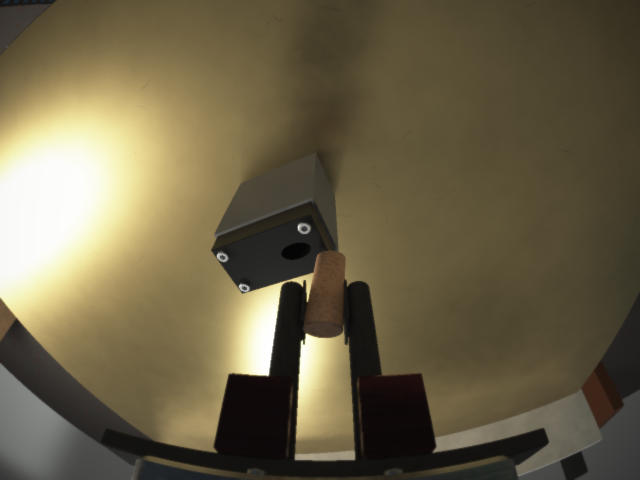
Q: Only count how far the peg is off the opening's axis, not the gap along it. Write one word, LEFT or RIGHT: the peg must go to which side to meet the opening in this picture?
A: LEFT
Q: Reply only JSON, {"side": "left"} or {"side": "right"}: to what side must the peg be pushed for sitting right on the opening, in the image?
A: {"side": "left"}
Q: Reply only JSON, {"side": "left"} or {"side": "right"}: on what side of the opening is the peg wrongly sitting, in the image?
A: {"side": "right"}
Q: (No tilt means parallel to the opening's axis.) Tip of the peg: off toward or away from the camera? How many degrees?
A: Away, 10°
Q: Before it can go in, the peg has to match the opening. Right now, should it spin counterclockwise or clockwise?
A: counterclockwise
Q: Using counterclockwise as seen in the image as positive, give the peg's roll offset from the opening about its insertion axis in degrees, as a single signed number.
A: -22
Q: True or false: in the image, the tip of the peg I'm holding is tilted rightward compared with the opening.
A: True
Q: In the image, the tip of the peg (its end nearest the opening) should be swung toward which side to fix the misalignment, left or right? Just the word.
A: left
